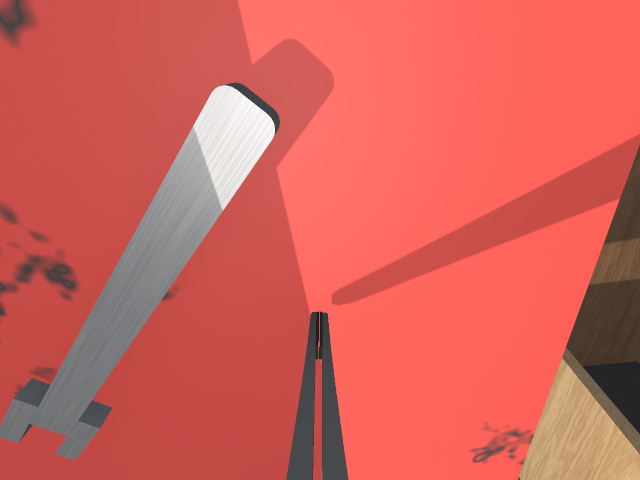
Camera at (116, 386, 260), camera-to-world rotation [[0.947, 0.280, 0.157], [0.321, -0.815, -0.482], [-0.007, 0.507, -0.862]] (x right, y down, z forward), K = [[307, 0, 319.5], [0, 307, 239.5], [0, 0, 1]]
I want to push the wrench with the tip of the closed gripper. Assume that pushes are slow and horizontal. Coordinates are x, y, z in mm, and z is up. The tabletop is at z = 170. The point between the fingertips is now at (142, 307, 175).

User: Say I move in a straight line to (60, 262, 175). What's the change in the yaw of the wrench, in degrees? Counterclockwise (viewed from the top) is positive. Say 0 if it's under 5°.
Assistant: 0

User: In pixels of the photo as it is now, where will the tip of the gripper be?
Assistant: (91, 345)

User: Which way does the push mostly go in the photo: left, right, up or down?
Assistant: left

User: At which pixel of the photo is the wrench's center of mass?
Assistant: (105, 341)

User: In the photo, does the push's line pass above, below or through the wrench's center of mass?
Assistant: Through it
